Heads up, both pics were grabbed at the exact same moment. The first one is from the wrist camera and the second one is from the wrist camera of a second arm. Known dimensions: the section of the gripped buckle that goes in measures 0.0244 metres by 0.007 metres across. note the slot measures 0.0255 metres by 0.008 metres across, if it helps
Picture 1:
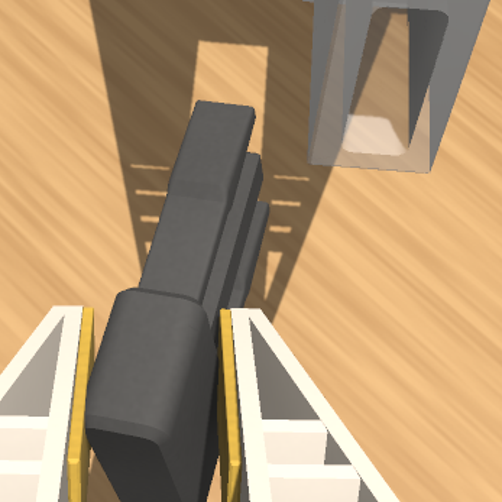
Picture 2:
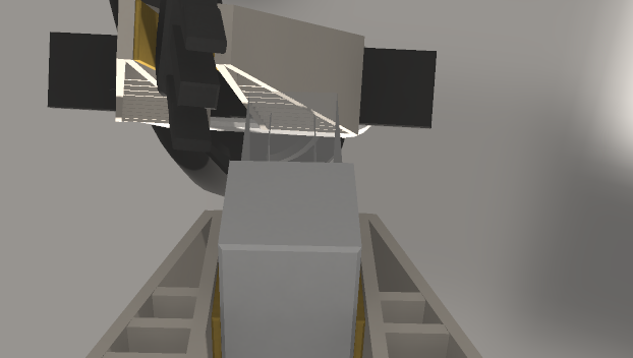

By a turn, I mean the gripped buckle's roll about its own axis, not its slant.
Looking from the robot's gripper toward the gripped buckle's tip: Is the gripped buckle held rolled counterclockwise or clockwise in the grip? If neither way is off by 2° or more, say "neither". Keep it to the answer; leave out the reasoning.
counterclockwise
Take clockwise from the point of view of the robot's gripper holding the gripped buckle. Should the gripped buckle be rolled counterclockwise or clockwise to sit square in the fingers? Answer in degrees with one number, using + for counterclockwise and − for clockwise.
-10.0
